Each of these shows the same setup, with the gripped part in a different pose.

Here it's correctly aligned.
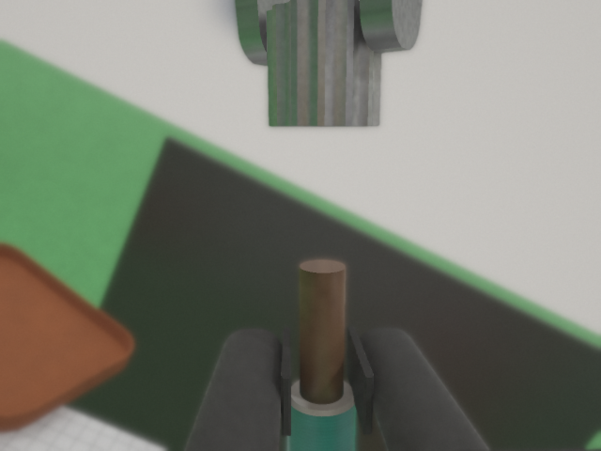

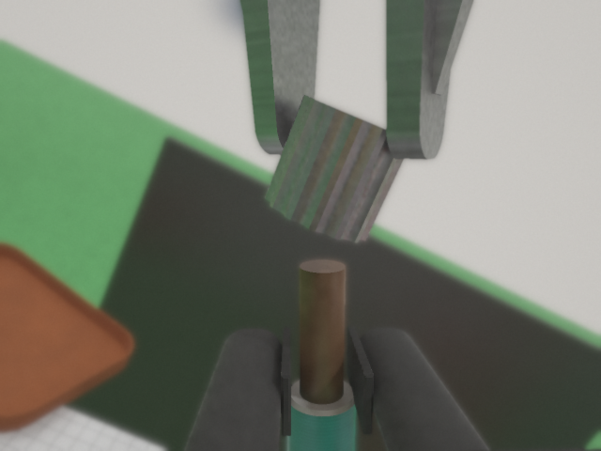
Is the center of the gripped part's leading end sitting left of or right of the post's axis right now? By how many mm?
Left, 1 mm

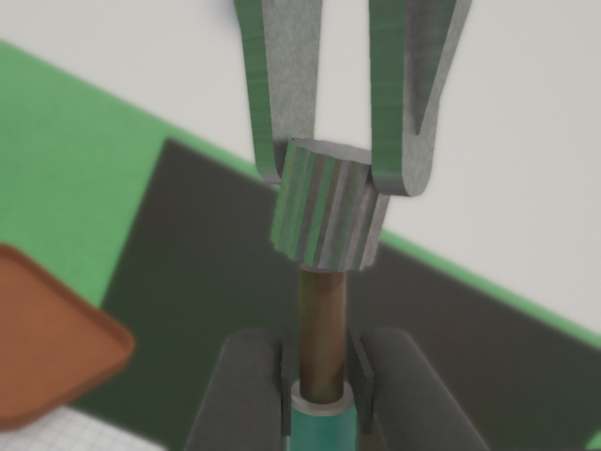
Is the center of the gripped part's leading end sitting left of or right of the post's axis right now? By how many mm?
0 mm

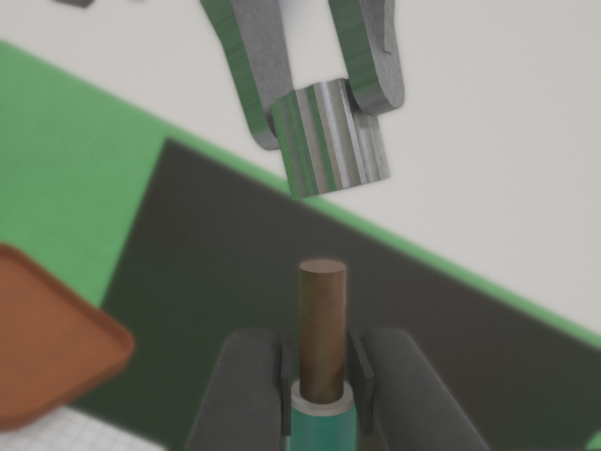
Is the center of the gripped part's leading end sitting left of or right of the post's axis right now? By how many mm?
Right, 3 mm

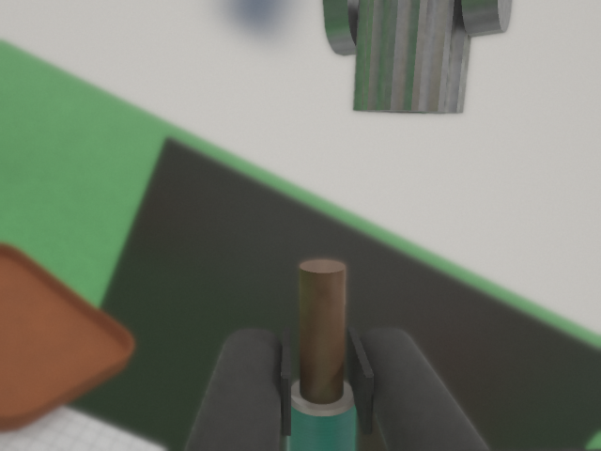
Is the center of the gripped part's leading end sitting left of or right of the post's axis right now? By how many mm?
Right, 12 mm

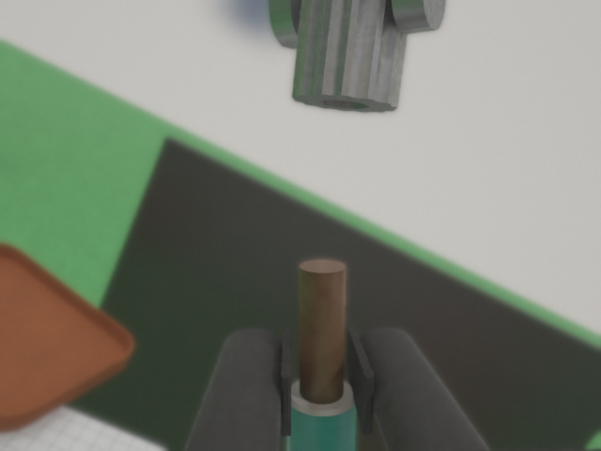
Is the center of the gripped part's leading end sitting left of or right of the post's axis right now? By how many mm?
Right, 3 mm
